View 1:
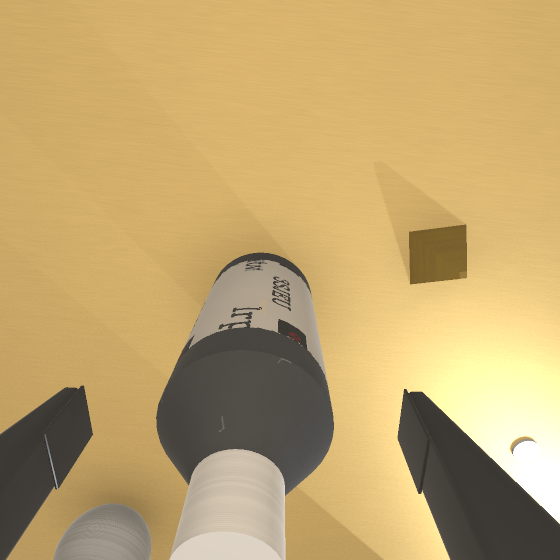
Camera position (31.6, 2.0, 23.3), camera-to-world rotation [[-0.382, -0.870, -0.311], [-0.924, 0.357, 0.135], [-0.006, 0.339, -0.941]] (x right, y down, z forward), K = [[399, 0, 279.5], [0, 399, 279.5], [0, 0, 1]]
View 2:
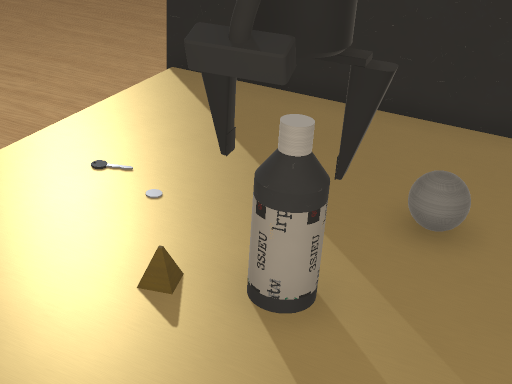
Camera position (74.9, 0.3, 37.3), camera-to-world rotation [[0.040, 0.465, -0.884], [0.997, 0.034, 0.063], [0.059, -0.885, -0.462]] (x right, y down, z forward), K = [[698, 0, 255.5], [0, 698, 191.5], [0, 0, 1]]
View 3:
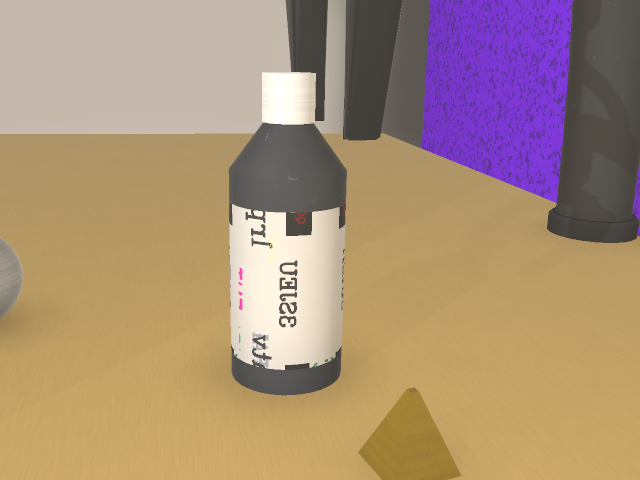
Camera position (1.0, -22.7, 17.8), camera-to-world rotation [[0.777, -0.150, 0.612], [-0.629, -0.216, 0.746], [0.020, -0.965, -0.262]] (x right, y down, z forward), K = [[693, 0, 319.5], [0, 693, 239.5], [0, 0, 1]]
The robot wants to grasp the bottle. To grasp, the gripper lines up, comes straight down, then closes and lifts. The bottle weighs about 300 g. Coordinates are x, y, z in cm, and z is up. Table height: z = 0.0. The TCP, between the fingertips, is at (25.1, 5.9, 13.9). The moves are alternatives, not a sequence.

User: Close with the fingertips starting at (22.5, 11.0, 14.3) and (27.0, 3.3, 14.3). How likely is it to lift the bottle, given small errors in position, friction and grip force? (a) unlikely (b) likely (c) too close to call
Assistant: c

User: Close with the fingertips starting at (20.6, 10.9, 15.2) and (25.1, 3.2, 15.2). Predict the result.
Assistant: It's held firmly, and lifts cleanly.

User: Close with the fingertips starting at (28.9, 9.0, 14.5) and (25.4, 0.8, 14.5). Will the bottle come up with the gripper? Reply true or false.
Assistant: false

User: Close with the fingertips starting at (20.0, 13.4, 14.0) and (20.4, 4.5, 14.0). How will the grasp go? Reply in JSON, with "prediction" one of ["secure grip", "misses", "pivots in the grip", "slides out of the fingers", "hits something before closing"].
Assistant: {"prediction": "misses"}

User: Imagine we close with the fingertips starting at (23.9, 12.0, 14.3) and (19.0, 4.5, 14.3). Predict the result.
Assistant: It slips out as the fingers close.

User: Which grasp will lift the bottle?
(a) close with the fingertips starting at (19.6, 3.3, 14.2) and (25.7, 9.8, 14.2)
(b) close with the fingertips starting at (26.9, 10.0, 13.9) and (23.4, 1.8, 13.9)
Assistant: (a)

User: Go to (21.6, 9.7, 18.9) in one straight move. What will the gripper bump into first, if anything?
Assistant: Nothing

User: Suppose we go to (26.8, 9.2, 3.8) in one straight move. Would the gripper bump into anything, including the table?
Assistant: Yes

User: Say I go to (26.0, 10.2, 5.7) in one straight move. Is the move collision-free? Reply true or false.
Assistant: false

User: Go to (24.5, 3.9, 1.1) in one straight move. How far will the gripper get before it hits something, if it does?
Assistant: About 6.4 cm

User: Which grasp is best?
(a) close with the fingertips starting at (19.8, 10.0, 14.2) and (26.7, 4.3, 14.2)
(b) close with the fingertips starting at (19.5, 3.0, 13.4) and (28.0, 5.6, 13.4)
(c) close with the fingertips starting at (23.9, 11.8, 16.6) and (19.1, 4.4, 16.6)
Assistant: (a)
